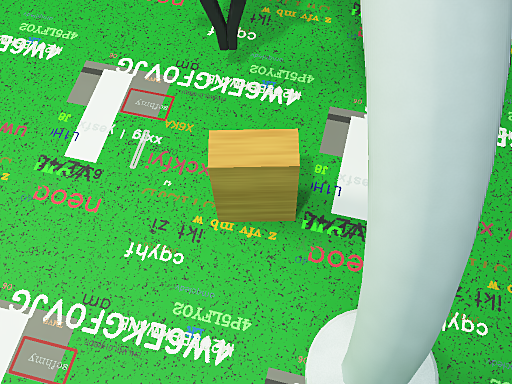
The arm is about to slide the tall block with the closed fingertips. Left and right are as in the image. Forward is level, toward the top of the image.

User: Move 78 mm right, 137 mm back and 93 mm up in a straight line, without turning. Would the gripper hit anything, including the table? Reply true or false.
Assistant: false
